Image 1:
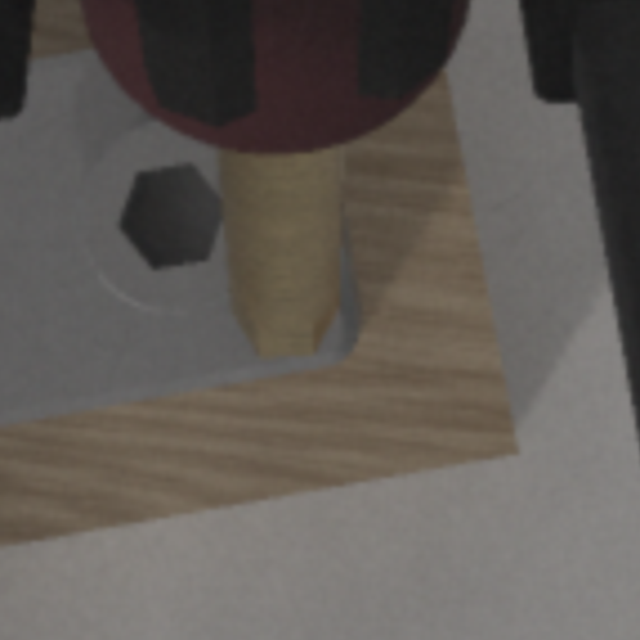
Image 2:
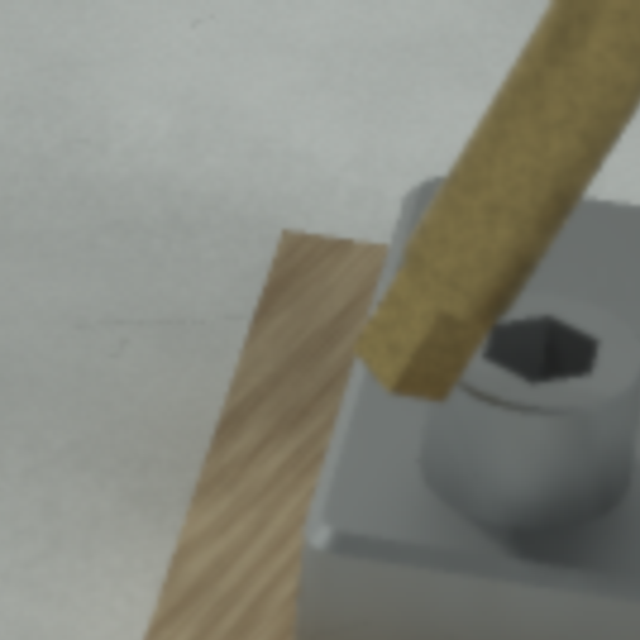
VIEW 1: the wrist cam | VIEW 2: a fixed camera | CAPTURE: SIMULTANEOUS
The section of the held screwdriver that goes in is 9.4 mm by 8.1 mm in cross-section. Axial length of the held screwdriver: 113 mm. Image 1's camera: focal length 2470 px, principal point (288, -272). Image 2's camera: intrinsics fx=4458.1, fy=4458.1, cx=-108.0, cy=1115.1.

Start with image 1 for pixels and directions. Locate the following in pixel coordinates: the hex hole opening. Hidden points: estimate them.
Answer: (172, 216)
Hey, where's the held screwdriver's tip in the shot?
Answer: (285, 312)
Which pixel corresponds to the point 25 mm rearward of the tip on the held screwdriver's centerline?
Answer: (282, 213)
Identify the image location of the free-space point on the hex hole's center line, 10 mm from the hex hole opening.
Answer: (159, 219)
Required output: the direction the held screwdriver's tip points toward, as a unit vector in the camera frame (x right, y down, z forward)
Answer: [0.01, 0.51, 0.86]
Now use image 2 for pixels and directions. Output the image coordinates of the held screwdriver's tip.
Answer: (404, 363)
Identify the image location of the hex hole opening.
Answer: (541, 349)
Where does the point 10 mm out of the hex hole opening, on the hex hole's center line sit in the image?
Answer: (556, 239)
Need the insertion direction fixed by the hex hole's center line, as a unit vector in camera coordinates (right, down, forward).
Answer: [-0.02, 0.73, 0.69]
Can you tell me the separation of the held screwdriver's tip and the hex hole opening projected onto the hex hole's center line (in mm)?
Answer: 3
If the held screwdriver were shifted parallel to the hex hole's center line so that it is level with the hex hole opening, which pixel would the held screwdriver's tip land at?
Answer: (401, 390)
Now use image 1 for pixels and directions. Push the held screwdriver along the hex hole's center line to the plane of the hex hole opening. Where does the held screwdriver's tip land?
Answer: (287, 310)
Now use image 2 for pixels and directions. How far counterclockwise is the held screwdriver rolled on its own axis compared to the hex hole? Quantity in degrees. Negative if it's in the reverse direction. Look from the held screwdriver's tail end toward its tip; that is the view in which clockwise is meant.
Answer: -8
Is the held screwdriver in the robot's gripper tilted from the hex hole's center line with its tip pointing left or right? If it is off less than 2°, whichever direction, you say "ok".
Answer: left
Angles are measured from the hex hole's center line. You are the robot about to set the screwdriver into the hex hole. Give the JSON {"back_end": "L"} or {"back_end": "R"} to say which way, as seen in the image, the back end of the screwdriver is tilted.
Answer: {"back_end": "R"}
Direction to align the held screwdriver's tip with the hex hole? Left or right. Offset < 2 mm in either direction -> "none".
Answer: right
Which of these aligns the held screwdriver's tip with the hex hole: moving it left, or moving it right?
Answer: right
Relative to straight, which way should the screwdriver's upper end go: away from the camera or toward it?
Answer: Its upper end should go away from the camera.
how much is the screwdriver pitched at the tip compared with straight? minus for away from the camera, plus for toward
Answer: -9°
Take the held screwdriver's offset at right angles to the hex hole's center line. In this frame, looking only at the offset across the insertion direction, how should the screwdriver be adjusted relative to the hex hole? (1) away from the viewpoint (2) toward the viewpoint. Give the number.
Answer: 1
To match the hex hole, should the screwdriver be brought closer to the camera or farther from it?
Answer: Farther
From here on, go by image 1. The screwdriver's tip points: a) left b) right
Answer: a
